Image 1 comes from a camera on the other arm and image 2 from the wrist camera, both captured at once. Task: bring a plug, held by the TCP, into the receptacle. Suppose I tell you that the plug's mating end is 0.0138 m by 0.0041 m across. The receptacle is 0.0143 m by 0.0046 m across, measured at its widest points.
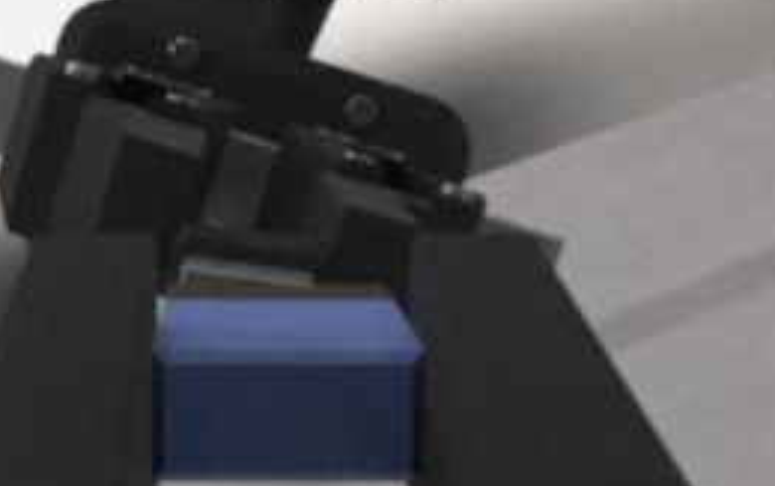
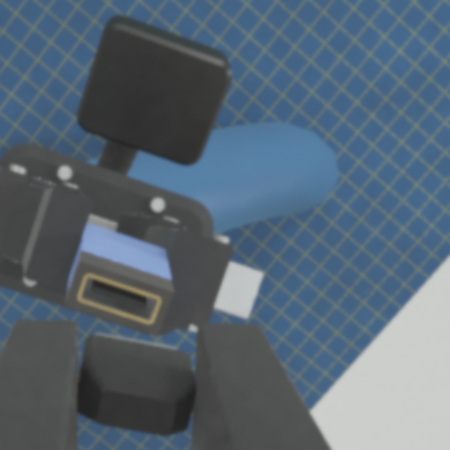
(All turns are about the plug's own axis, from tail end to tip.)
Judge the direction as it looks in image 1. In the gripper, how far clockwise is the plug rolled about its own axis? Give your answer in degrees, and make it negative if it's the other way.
-10
